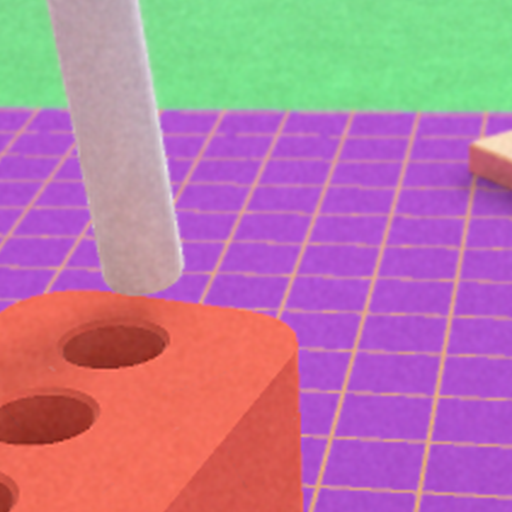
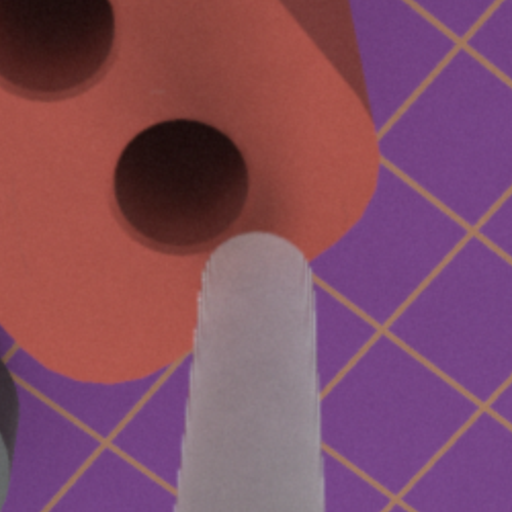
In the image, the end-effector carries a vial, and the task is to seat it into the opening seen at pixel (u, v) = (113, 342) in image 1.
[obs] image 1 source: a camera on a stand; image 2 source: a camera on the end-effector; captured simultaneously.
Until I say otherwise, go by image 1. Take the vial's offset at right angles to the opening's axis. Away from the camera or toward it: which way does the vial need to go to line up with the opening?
toward

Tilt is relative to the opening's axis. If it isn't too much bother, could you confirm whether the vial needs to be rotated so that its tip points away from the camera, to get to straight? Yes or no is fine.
No

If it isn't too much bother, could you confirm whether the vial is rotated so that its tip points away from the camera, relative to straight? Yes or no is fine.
Yes

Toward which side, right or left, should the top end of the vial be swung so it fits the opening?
right

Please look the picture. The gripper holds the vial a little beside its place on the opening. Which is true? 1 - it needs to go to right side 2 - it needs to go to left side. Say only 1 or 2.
2
